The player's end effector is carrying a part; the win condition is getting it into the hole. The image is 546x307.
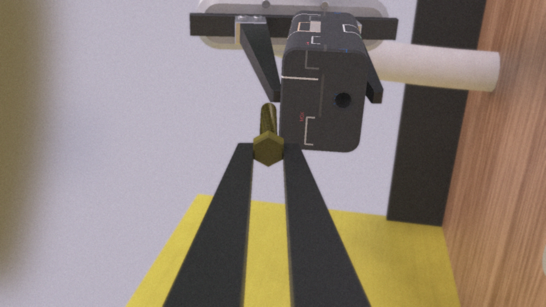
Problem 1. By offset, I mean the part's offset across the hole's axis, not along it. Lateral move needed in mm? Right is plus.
25 mm
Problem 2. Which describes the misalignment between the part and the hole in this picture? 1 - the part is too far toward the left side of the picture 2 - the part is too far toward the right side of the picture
1
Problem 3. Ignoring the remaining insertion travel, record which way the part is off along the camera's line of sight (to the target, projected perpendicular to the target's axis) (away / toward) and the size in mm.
Toward, 4 mm
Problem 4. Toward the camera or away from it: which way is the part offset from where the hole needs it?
Toward
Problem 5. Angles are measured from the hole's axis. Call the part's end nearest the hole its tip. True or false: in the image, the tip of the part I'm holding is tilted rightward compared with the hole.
False
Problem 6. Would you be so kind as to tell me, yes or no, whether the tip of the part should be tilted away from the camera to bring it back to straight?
No
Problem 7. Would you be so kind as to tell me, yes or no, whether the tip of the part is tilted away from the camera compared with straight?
Yes
